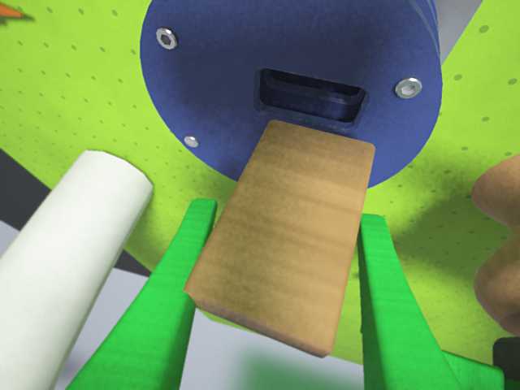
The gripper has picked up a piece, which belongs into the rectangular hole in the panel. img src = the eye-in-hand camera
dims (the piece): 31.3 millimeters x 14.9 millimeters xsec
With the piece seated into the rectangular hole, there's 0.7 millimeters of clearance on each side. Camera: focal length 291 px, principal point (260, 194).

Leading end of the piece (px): (316, 149)
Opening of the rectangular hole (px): (307, 102)
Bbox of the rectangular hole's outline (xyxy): [256, 68, 369, 132]
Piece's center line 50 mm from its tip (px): (257, 312)
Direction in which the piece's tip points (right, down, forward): [0.35, -0.78, 0.52]
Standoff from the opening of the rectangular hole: 13.0 mm
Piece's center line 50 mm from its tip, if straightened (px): (277, 321)
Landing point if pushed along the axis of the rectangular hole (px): (323, 119)
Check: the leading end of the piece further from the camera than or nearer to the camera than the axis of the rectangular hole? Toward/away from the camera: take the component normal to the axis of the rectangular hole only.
Further
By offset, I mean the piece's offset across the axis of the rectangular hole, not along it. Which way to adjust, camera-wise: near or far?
Near.
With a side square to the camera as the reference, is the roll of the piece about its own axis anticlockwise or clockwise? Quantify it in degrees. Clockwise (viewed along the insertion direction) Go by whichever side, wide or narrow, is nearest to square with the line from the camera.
Anticlockwise, 5°
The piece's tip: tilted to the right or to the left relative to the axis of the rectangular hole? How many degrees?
Right, 5°
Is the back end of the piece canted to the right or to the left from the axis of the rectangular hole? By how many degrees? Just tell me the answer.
Left, 5°
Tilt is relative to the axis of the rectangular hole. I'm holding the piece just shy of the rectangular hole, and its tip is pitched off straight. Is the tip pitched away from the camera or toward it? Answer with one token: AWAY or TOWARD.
AWAY
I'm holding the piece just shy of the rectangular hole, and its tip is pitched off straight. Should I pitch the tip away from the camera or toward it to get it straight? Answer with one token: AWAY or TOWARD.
TOWARD
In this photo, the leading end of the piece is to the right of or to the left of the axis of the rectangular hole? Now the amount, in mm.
Right, 6.4 mm
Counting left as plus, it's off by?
-6.4 mm
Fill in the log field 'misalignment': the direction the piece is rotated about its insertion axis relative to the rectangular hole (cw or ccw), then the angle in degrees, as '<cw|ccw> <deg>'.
ccw 3
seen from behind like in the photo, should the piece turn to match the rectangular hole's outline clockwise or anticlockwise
clockwise
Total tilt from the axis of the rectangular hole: 5°
